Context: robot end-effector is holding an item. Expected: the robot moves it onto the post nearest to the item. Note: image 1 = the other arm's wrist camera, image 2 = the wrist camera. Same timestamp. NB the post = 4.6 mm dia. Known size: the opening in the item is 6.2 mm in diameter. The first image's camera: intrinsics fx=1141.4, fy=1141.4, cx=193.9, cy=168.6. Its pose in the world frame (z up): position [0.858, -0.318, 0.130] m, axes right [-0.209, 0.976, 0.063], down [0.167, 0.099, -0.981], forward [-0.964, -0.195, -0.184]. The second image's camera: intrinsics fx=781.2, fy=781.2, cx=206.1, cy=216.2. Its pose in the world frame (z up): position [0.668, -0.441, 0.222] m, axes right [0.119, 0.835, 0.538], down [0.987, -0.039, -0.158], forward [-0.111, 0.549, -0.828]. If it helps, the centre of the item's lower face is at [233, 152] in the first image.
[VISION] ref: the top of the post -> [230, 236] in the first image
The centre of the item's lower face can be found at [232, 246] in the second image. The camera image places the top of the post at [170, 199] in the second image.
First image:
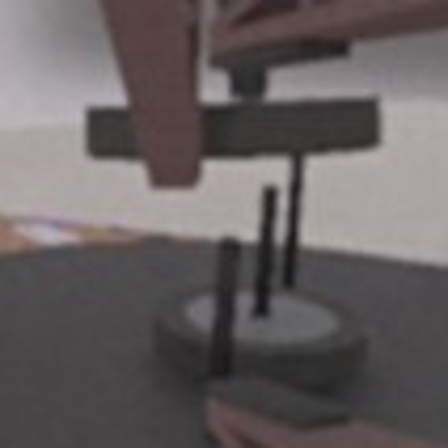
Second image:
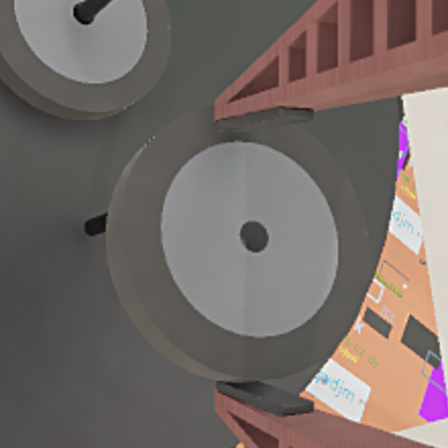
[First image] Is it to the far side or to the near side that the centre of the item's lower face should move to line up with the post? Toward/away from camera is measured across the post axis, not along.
far side

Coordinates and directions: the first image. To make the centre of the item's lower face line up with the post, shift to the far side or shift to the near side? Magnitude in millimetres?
far side, 13 mm

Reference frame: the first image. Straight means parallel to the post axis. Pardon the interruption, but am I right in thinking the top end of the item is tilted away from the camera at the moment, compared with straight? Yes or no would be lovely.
Yes

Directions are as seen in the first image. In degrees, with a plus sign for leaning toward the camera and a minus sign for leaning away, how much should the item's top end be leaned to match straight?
+7°
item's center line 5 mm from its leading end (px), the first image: [232, 124]
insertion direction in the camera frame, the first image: [-0.06, 0.98, 0.18]
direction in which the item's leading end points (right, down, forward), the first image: [0.04, 1.00, 0.06]
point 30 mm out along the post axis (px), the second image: [250, 171]
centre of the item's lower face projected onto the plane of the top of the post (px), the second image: [184, 257]
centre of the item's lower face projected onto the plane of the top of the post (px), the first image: [226, 252]

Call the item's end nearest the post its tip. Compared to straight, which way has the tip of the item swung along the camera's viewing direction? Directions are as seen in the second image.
Away from the camera
